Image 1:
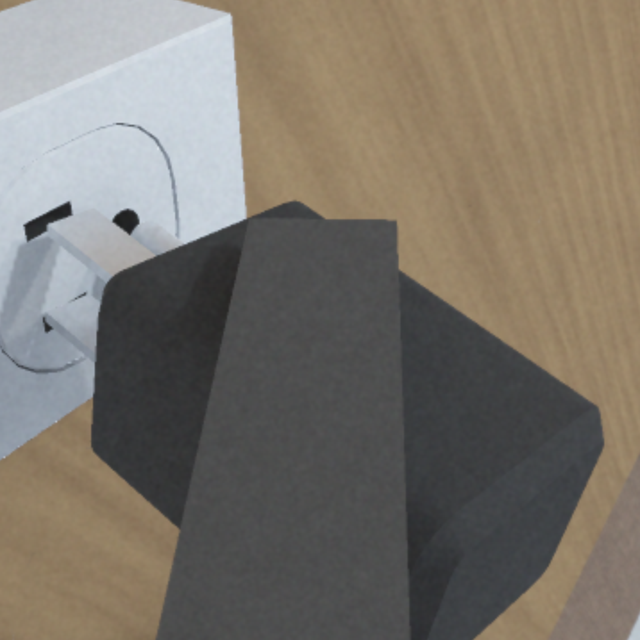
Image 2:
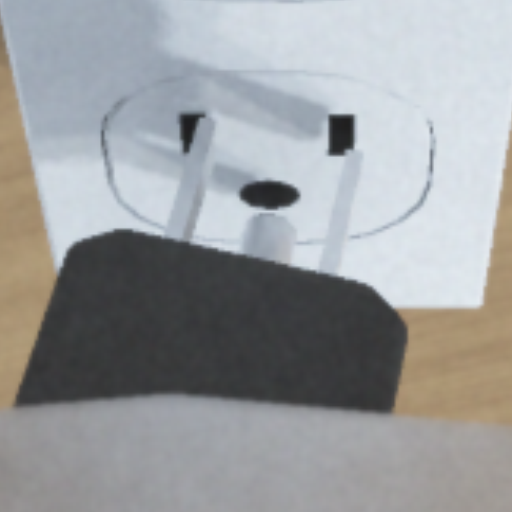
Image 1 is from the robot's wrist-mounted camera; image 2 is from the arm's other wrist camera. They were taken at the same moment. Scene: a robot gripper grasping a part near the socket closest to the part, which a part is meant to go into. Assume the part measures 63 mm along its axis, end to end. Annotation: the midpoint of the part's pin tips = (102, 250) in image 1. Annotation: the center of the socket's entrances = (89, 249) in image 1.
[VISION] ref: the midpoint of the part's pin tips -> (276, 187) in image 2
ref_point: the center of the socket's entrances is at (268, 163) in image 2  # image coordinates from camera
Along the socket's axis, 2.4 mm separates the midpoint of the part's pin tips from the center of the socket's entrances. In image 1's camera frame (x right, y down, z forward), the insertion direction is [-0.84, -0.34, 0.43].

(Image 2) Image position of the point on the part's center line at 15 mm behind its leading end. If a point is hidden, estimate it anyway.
(236, 336)

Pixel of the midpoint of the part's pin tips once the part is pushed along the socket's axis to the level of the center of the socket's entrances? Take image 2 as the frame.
(277, 163)

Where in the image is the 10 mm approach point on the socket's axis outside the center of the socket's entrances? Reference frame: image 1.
(150, 274)

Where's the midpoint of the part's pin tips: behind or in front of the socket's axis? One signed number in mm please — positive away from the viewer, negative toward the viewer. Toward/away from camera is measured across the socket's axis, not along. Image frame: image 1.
-1

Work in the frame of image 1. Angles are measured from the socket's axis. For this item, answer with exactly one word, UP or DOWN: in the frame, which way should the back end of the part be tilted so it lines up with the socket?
UP

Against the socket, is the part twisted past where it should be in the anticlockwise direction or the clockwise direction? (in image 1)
clockwise

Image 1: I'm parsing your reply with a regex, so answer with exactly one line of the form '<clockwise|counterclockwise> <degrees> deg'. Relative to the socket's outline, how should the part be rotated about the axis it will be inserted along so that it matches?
counterclockwise 3 deg

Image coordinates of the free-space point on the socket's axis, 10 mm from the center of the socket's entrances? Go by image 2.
(265, 268)

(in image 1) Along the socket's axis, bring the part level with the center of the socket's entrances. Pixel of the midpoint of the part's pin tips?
(88, 244)

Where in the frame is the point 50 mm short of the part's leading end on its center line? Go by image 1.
(412, 493)
